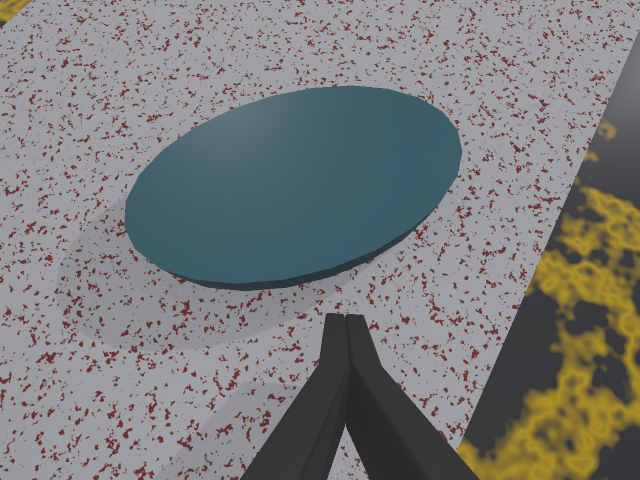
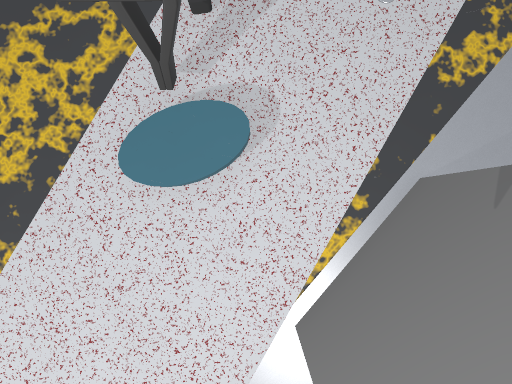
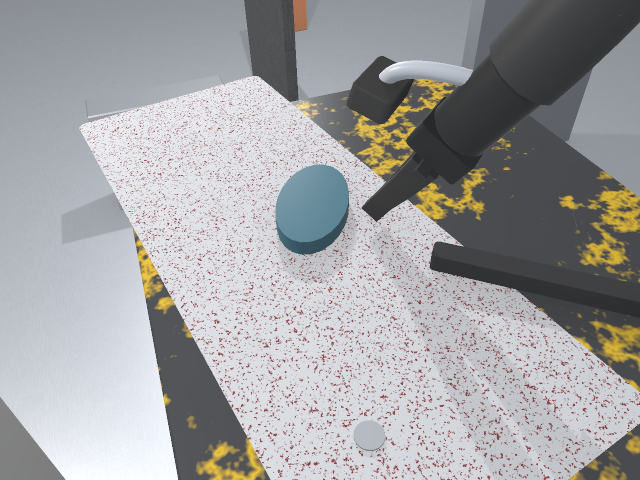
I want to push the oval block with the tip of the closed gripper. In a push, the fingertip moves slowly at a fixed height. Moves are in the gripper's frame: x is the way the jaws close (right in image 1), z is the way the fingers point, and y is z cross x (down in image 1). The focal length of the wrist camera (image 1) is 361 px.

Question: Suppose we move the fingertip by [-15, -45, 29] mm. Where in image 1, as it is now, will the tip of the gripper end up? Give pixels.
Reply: [308, 199]

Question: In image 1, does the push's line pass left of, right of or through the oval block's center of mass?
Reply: Through it

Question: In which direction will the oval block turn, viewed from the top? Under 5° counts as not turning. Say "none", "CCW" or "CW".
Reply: none

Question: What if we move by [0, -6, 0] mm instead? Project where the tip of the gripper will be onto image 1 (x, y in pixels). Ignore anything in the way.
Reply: [344, 326]

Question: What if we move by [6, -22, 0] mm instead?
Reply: [366, 285]
